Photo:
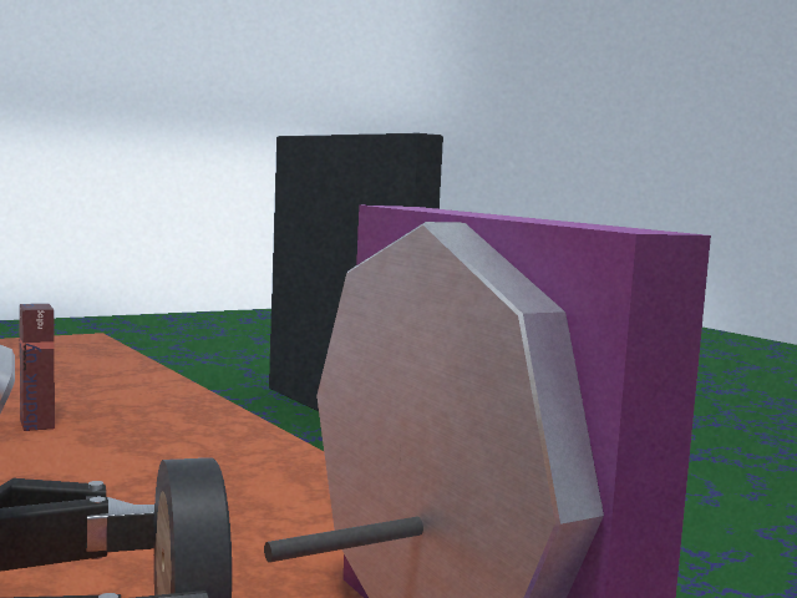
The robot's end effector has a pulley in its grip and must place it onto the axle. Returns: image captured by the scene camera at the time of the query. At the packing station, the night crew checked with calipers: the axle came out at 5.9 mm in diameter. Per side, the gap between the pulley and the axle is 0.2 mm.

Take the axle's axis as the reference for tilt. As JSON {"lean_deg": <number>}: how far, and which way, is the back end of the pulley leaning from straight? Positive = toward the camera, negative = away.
{"lean_deg": -9}
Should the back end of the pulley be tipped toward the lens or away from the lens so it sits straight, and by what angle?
Toward the lens, 9°
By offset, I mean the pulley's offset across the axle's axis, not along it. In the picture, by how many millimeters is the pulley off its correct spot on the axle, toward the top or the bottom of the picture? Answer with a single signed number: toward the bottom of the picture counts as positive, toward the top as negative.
-1.5 mm
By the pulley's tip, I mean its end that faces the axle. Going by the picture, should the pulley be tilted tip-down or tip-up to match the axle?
tip-up
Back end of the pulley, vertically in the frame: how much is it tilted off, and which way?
5°, up
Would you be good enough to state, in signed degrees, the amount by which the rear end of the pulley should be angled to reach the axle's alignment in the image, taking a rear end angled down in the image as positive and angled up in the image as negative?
+5°
